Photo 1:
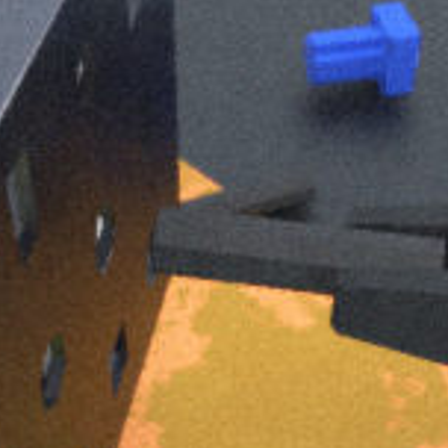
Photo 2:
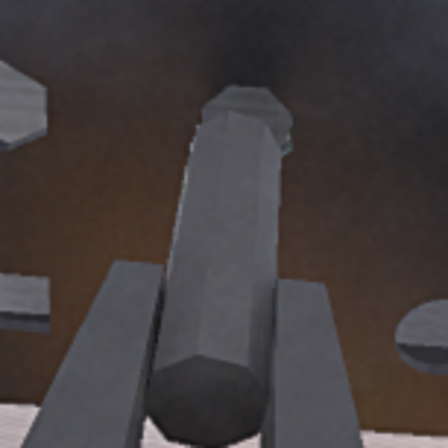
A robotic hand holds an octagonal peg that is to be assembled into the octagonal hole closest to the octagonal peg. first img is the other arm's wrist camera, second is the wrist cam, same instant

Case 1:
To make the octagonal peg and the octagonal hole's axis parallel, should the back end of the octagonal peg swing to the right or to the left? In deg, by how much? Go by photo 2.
0°
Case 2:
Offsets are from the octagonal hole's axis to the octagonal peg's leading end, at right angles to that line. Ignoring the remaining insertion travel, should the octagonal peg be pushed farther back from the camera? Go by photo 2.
Yes.
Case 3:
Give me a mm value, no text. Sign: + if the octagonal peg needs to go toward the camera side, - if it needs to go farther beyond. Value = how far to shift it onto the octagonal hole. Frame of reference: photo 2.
-2.1
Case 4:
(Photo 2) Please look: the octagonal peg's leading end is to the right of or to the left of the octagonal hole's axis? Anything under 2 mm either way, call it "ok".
ok
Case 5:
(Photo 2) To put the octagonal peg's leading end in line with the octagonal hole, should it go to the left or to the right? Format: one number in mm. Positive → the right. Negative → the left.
1.5
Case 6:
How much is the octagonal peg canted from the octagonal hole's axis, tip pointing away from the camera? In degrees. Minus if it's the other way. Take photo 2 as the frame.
0
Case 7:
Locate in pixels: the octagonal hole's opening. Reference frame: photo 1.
(105, 236)
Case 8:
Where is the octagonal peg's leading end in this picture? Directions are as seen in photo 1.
(159, 240)
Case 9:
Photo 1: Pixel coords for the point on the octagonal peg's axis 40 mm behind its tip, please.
(336, 262)
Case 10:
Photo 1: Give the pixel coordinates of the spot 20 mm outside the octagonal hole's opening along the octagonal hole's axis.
(190, 246)
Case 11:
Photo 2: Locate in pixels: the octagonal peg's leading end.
(234, 153)
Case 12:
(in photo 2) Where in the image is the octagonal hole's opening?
(245, 129)
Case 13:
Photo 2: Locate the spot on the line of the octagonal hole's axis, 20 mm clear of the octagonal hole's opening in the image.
(240, 185)
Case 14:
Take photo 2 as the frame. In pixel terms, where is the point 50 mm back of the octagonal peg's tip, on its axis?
(213, 340)
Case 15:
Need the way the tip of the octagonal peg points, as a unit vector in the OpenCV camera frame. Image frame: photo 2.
[0.01, -0.58, 0.82]
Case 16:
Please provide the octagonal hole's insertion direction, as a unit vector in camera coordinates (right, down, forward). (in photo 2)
[0.01, -0.58, 0.82]
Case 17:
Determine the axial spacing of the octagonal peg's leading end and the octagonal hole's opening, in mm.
13.1 mm
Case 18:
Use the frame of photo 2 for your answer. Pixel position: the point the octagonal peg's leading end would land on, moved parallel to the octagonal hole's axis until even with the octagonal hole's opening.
(238, 117)
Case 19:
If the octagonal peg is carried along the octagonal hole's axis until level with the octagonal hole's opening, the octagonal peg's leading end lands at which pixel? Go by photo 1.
(103, 233)
